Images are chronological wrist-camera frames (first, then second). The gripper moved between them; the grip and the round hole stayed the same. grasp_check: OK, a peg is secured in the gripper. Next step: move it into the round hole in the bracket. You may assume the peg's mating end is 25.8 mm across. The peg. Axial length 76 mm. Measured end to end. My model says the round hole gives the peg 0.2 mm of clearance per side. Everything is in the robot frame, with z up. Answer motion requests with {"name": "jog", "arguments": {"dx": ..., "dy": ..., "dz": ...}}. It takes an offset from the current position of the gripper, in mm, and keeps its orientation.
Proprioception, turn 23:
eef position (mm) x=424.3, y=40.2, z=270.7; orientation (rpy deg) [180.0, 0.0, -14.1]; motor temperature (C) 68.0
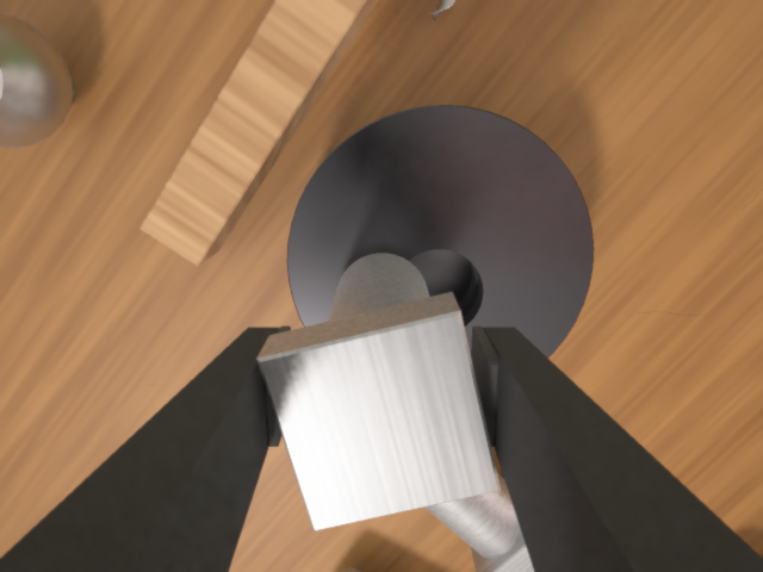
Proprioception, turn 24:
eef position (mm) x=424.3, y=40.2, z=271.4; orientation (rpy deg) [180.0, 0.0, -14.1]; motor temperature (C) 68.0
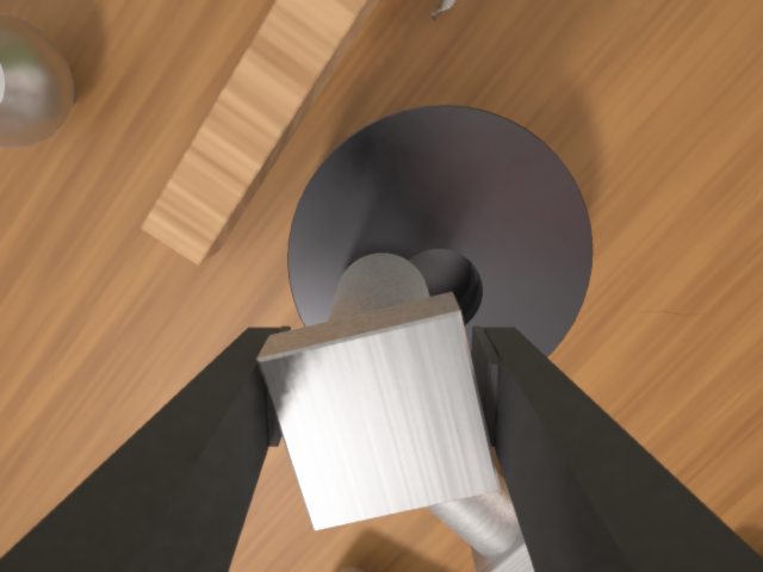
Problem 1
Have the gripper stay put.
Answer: {"name": "jog", "arguments": {"dx": 0.0, "dy": 0.0, "dz": 0.0}}
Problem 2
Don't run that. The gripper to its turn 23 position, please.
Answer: {"name": "jog", "arguments": {"dx": 0.0, "dy": 0.0, "dz": -0.7}}
